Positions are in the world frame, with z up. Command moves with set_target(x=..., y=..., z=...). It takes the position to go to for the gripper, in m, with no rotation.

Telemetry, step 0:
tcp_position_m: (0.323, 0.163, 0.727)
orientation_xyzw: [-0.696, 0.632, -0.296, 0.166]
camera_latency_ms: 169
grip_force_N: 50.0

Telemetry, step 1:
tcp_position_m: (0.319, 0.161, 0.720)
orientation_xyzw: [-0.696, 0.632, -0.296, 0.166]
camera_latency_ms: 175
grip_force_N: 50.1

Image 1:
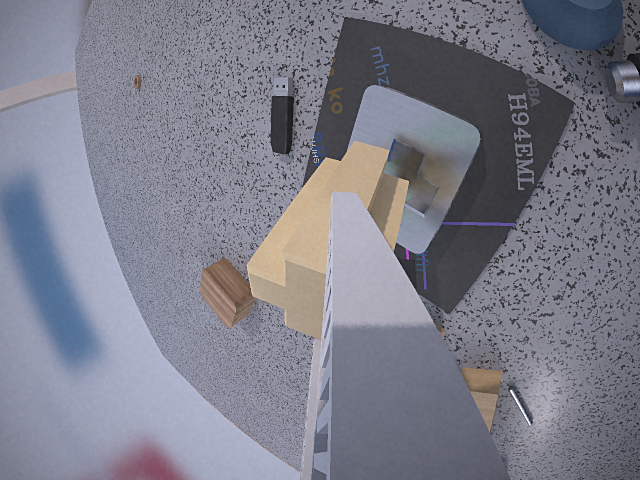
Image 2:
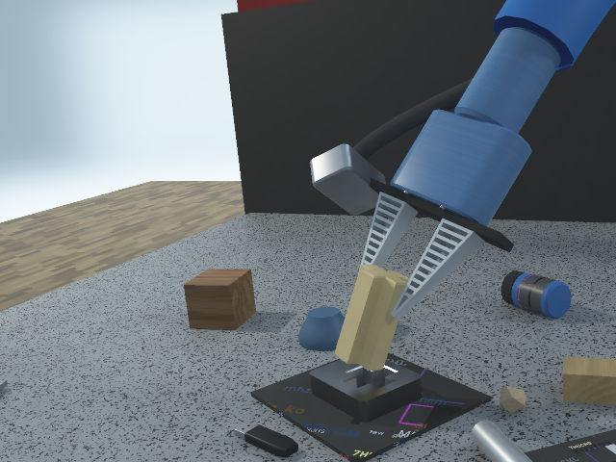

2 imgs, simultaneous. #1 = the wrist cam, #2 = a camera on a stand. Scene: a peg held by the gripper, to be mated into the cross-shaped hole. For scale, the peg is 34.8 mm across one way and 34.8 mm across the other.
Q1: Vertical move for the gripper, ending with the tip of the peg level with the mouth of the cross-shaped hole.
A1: set_target(x=0.319, y=0.161, z=0.705)
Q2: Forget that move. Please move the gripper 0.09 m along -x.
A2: set_target(x=0.229, y=0.161, z=0.720)
